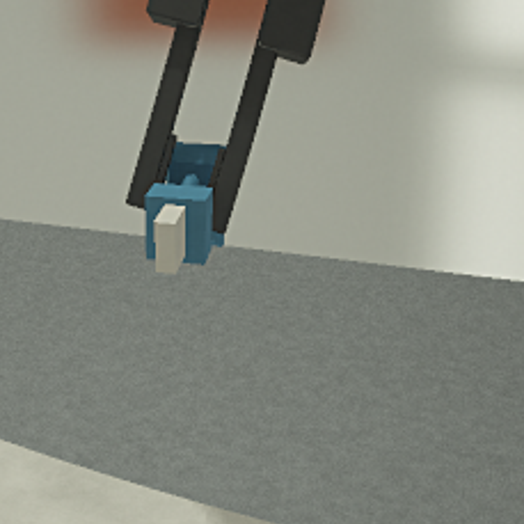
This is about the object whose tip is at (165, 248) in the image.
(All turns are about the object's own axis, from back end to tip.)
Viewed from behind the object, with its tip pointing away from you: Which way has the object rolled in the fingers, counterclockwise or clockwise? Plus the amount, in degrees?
clockwise, 15°
